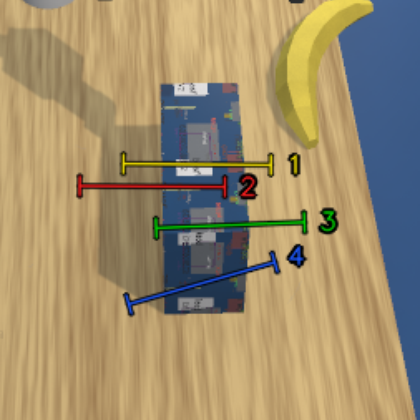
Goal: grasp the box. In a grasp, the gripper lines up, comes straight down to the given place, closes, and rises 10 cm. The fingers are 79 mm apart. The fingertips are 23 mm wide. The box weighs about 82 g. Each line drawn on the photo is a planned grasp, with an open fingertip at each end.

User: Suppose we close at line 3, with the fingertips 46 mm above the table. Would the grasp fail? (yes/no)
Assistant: no
